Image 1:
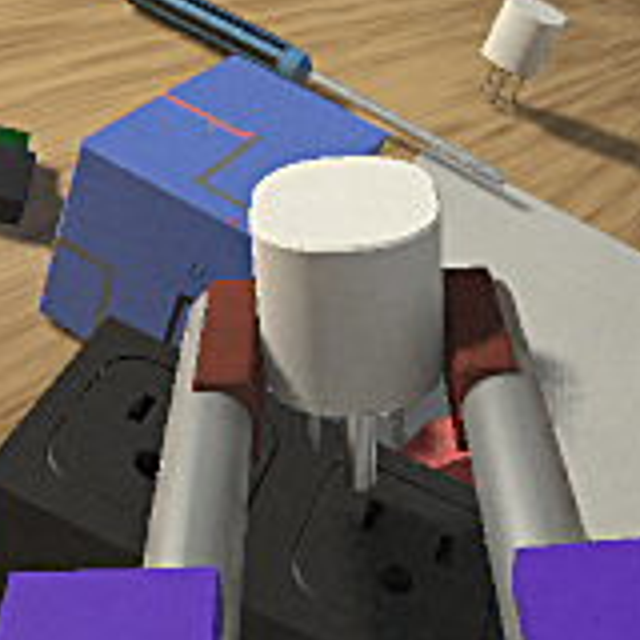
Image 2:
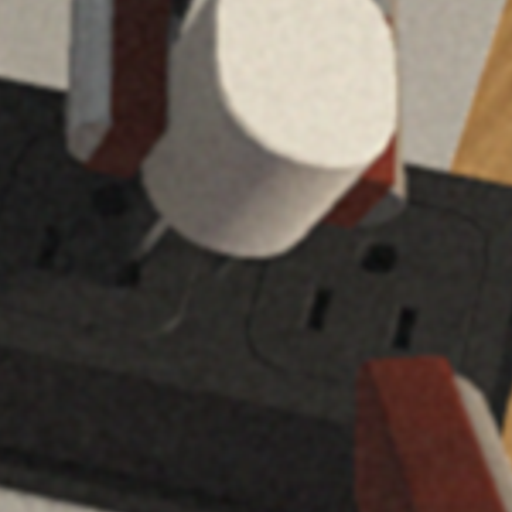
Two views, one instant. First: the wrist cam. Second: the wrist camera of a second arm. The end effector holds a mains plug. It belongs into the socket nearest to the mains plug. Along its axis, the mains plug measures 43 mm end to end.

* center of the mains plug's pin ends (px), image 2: (176, 218)
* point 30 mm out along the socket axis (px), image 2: (89, 98)
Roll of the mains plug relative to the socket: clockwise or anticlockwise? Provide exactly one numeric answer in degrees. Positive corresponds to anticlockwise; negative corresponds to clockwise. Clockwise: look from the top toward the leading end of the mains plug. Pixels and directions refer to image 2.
16
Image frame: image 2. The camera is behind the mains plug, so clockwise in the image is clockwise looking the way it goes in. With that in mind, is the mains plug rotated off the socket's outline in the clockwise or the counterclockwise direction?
It's rotated off in the counterclockwise direction.
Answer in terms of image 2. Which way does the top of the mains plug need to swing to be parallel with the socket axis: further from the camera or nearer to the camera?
further
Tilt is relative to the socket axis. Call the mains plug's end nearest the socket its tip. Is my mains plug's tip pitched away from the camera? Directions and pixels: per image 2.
Yes.
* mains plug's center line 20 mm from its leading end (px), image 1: (352, 345)
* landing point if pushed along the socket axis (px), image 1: (334, 508)
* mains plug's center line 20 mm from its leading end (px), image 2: (233, 148)
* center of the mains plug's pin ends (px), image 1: (359, 459)
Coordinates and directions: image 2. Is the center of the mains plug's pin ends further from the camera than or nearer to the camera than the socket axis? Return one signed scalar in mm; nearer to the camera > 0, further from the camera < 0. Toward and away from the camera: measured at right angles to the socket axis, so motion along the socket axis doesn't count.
6.7
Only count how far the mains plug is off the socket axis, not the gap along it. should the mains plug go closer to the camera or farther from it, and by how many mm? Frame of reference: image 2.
farther from the camera, 6.7 mm
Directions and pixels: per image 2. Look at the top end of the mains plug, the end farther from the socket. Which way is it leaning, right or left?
Right
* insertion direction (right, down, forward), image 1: [-0.39, 0.75, 0.54]
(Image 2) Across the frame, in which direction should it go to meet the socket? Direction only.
left
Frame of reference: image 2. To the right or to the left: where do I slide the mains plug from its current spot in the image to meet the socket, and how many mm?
To the left, 11.0 mm
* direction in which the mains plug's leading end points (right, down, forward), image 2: [-0.41, 0.33, 0.85]
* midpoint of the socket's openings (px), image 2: (101, 229)
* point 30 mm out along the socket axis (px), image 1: (483, 414)
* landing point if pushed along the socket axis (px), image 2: (177, 263)
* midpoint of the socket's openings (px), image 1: (403, 552)
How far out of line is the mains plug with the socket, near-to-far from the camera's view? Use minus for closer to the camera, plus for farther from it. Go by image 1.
+1.5 mm
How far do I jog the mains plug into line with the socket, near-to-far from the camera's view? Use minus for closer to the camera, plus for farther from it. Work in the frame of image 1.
-1.5 mm
